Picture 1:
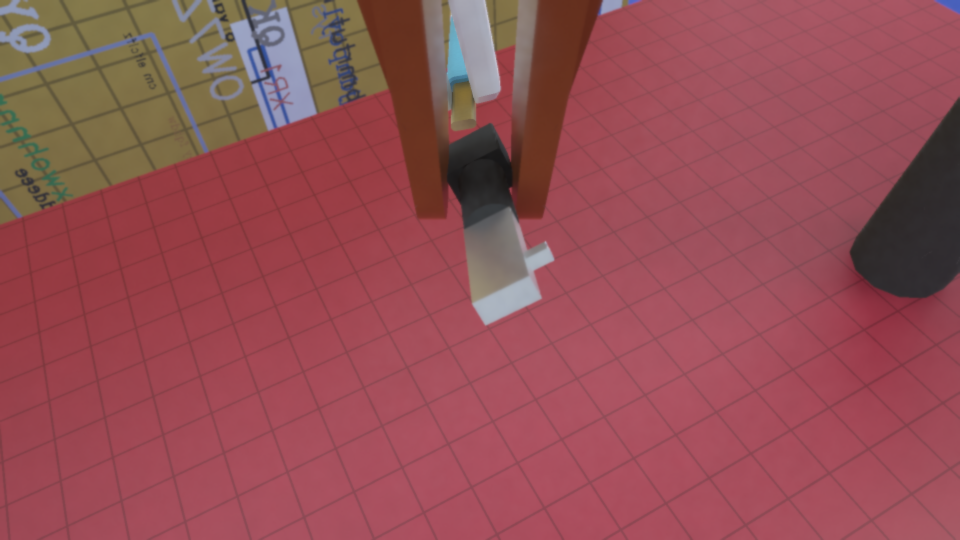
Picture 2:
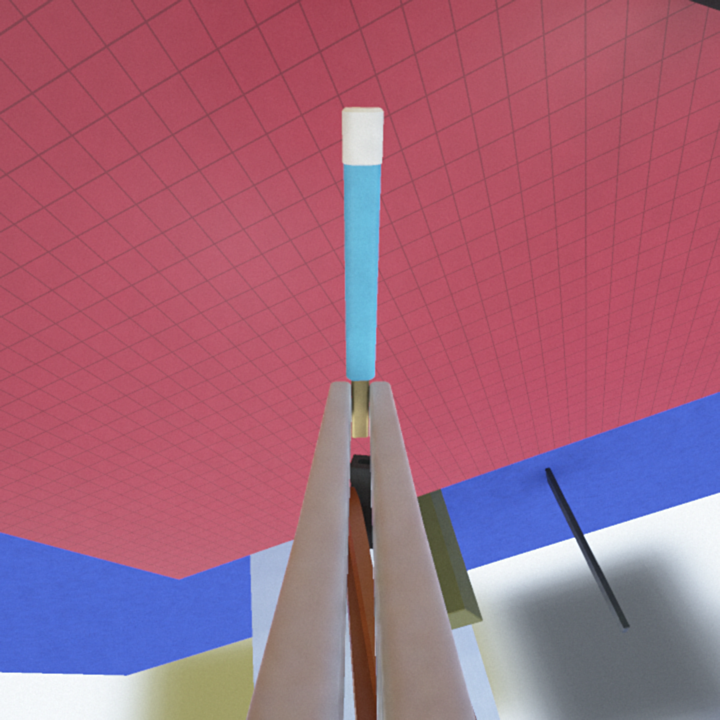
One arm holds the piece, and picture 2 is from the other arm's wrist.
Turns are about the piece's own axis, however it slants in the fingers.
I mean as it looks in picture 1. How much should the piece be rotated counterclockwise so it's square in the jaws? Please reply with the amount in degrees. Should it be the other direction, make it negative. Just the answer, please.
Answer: -27

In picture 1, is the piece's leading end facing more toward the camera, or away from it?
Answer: away
